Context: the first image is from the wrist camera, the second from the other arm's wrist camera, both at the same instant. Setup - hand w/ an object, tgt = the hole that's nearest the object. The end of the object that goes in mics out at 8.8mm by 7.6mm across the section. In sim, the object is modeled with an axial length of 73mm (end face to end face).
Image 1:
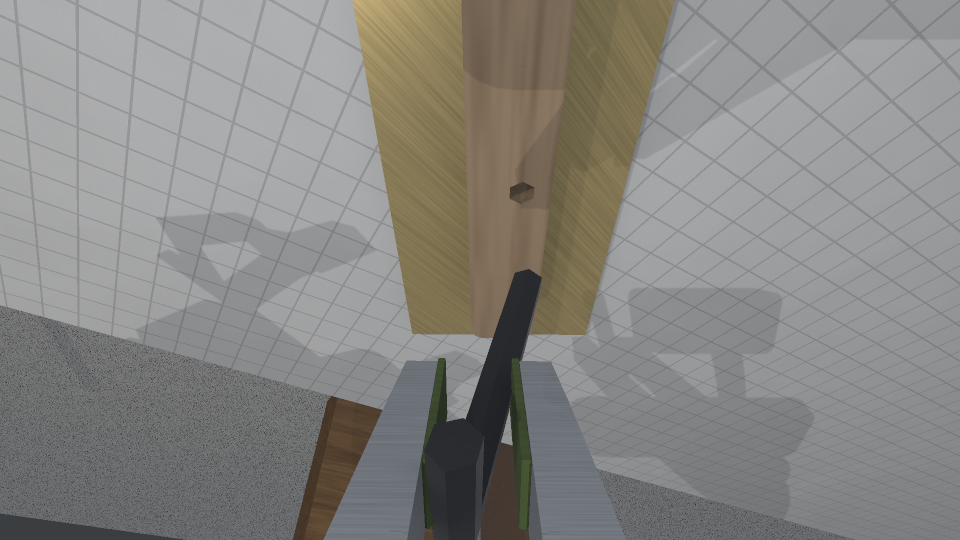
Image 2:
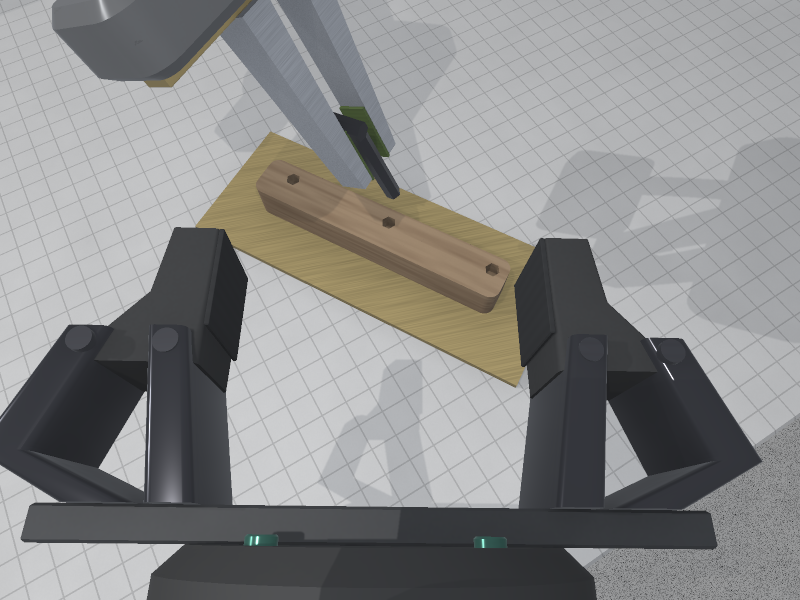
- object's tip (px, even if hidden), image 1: [528, 279]
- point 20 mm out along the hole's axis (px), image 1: [525, 234]
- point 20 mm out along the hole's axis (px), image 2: [387, 204]
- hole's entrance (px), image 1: [521, 193]
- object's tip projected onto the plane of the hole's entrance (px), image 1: [521, 203]
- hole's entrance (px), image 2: [388, 222]
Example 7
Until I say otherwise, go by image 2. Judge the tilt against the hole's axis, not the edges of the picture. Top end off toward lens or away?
toward
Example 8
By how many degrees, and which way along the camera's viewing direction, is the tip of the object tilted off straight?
9° away from the camera
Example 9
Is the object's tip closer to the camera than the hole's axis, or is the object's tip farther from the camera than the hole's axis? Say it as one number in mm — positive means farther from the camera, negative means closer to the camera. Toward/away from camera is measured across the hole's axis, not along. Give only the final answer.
-1.9
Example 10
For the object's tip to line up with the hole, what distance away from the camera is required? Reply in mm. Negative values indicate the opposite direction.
+1.9
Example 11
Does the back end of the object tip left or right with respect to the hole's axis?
left
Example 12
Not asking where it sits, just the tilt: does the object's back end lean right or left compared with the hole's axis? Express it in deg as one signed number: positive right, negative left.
-14
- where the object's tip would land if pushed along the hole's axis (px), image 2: [394, 224]
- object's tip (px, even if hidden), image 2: [393, 192]
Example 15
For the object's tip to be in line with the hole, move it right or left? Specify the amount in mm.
left, 3.6 mm
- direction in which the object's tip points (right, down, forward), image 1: [0.26, -0.60, 0.76]
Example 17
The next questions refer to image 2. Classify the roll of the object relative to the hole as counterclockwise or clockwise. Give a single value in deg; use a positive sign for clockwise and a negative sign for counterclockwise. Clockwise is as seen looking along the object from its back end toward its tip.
0
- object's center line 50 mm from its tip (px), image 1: [483, 430]
